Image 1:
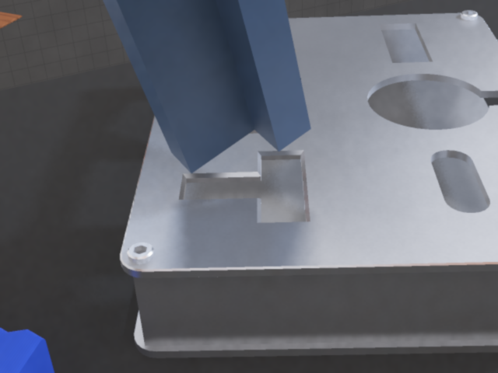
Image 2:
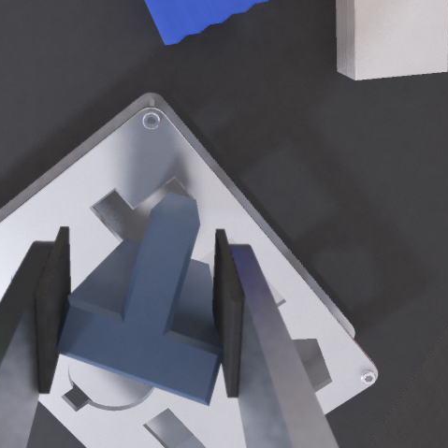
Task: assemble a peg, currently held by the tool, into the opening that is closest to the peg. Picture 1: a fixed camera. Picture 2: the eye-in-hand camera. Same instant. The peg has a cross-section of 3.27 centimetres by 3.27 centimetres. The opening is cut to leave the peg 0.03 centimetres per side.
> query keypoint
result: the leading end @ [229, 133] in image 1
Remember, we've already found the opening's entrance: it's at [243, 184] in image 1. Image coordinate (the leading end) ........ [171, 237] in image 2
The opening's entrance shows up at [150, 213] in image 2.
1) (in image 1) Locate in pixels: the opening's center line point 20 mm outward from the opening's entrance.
[240, 122]
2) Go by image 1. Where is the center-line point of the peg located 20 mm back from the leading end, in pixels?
[212, 82]
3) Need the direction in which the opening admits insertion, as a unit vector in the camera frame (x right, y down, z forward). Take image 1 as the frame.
[0.04, 0.82, 0.56]
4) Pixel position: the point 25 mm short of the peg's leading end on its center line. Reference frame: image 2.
[168, 245]
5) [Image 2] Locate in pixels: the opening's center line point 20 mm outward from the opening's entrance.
[150, 236]
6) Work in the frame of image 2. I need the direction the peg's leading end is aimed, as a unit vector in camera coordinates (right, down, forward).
[0.09, 0.11, 0.99]
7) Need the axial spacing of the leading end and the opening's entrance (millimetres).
12
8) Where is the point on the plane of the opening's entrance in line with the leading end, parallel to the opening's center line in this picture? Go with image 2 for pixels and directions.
[170, 223]
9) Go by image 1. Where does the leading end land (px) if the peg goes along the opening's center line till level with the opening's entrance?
[232, 169]
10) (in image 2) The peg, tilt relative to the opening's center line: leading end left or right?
right
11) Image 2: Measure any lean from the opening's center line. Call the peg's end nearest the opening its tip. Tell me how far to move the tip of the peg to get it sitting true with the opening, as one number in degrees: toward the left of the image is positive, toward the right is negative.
3°
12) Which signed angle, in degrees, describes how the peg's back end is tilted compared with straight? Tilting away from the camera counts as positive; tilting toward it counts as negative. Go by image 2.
-20°
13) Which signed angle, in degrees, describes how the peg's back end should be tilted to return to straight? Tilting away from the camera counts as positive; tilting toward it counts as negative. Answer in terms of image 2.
+20°
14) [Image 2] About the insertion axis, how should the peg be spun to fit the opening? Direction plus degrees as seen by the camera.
CW 35°
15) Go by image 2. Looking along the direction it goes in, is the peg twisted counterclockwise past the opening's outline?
Yes.
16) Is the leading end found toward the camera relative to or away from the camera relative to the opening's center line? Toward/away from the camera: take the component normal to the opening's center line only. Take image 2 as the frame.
away
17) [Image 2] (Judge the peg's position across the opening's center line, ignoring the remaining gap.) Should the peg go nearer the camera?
Yes
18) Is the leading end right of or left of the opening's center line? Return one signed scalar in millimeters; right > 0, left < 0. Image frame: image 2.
8
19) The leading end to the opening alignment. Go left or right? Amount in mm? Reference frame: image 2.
8 mm left
